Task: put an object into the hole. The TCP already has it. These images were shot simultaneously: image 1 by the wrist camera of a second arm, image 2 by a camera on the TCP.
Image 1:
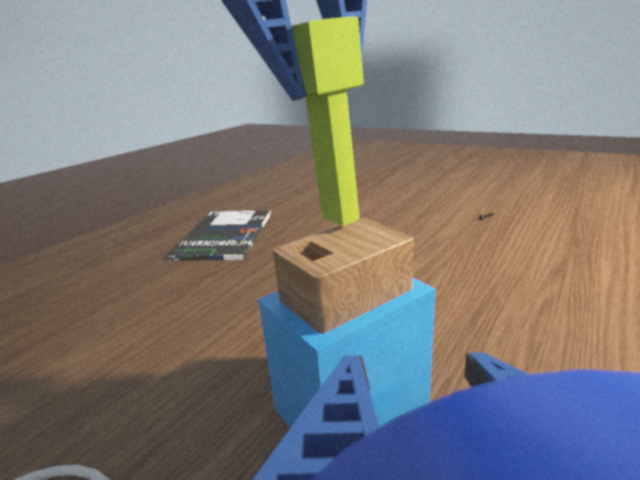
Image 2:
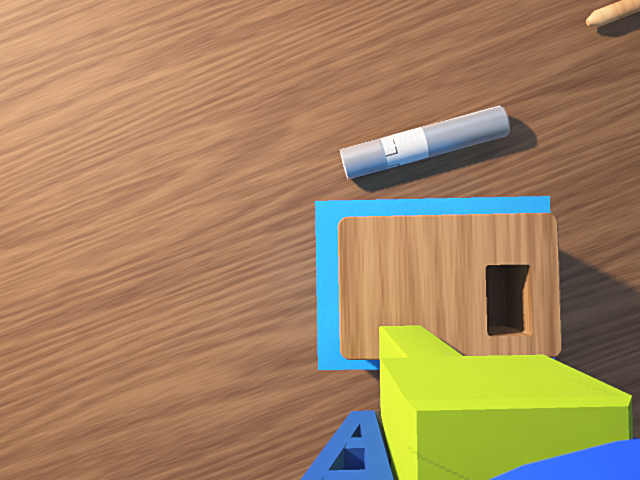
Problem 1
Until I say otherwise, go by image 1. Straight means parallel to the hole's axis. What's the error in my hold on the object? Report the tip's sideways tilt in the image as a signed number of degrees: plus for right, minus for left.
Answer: 4°
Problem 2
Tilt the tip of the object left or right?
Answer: Left
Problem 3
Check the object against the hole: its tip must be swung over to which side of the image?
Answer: Left
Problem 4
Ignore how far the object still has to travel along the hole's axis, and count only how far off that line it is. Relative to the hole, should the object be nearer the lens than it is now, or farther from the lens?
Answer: Nearer
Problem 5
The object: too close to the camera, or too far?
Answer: Too far
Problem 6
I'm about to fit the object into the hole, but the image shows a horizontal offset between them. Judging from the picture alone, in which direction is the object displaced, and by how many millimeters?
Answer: Right, 16.6 mm.
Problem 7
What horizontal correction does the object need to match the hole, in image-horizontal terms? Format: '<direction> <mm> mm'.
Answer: left 16.6 mm
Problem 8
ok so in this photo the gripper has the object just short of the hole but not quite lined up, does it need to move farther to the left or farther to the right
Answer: farther to the left
